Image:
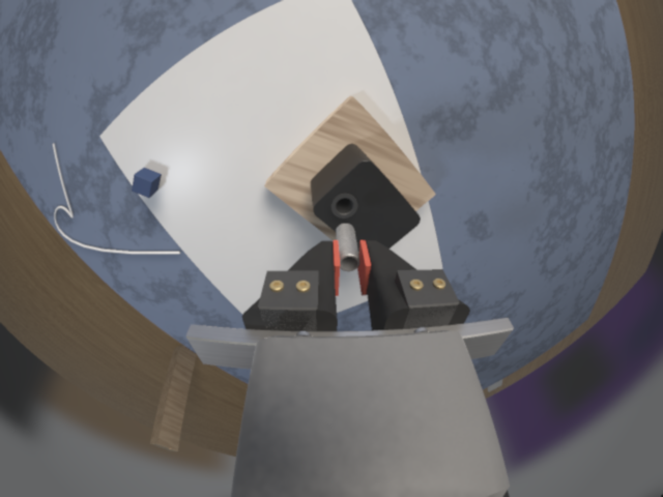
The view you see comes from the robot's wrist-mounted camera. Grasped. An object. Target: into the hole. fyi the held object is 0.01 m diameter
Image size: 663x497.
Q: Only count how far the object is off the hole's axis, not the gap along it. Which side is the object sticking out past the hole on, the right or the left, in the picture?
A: left
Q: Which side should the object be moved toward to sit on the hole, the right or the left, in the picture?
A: right
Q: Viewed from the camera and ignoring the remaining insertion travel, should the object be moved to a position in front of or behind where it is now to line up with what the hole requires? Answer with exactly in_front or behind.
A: in_front
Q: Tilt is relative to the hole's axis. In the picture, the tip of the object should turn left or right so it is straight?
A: left
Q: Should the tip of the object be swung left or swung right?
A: It should be swung left.
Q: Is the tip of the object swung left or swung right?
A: It's swung right.
